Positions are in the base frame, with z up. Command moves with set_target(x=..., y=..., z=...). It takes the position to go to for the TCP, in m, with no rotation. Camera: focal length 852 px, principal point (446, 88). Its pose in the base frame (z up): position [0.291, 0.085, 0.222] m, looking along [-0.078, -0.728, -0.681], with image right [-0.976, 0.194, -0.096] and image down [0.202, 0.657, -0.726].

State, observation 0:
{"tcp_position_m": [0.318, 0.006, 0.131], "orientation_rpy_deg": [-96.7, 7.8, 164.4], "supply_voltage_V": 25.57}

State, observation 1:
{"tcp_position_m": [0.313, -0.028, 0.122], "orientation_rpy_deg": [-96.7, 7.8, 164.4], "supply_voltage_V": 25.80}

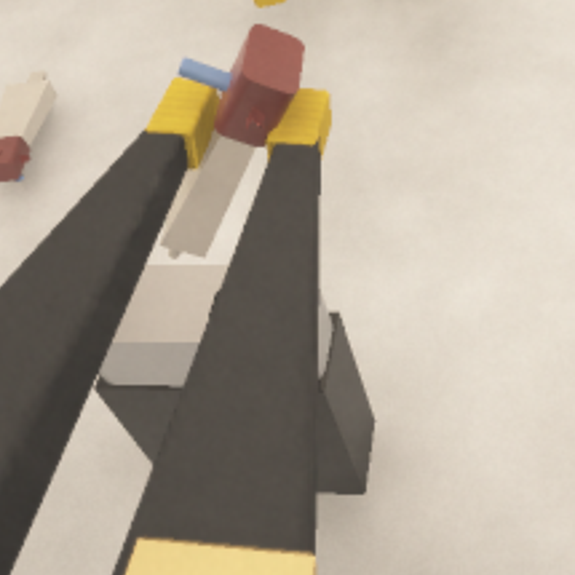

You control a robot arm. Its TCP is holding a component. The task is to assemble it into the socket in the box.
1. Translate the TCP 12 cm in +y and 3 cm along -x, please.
set_target(x=0.283, y=0.092, z=0.122)
